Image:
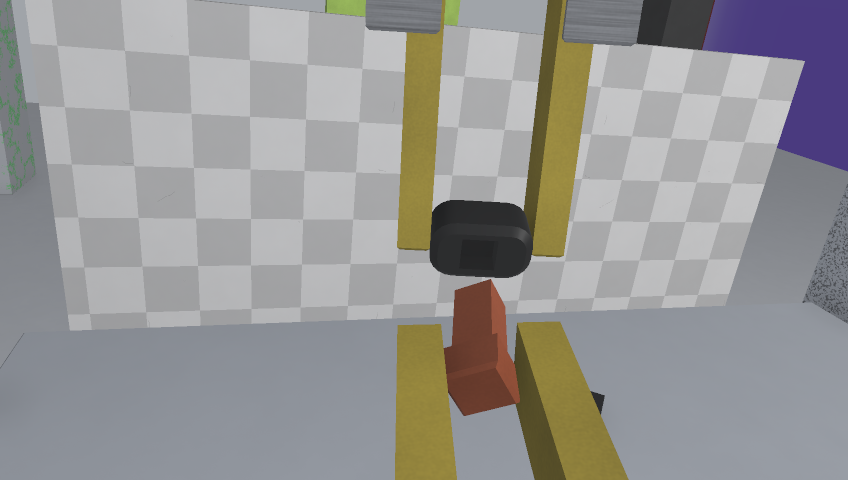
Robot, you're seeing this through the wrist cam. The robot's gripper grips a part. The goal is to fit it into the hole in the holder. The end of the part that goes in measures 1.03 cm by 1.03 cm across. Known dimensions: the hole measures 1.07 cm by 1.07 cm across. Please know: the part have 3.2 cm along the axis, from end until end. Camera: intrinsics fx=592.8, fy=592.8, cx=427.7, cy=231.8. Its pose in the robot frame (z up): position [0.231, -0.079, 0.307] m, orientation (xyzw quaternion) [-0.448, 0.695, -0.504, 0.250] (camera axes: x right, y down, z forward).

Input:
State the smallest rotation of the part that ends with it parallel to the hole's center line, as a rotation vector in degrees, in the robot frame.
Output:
[0, 2, 4]
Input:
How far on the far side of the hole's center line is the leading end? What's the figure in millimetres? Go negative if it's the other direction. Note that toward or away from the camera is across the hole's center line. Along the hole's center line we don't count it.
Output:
-1.8
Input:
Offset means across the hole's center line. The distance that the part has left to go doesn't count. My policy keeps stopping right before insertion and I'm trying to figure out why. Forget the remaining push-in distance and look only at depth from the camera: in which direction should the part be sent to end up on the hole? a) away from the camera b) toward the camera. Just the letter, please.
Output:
a
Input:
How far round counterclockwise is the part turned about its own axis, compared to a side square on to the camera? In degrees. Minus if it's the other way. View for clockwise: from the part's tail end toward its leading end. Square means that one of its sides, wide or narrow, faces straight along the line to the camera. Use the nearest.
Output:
+22.7
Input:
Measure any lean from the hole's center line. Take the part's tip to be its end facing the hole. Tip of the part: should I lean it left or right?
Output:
Left.
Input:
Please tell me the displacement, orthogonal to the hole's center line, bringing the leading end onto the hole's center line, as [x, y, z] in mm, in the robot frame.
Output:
[-0.4, -1.4, -1.5]
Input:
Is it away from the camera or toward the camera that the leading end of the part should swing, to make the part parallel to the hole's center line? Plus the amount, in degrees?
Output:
Away, 0.8 degrees
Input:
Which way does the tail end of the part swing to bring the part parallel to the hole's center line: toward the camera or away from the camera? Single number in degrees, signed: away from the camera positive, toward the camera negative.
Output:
-0.8
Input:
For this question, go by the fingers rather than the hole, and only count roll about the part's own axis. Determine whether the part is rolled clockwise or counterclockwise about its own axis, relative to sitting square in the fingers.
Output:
Counterclockwise
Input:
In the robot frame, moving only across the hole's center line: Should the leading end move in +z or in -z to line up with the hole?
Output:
-z
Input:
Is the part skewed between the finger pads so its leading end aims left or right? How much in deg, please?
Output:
Right, 6.3 degrees
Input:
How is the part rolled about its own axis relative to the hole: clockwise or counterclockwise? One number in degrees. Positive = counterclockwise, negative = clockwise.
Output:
+29.2
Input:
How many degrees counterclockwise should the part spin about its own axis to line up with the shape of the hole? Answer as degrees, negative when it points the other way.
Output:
-29.2
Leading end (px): (480, 298)
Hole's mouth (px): (478, 255)
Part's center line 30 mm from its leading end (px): (480, 386)
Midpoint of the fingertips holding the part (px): (477, 356)
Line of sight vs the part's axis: 40.9 degrees
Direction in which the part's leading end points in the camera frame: [0.07, -0.57, 0.82]
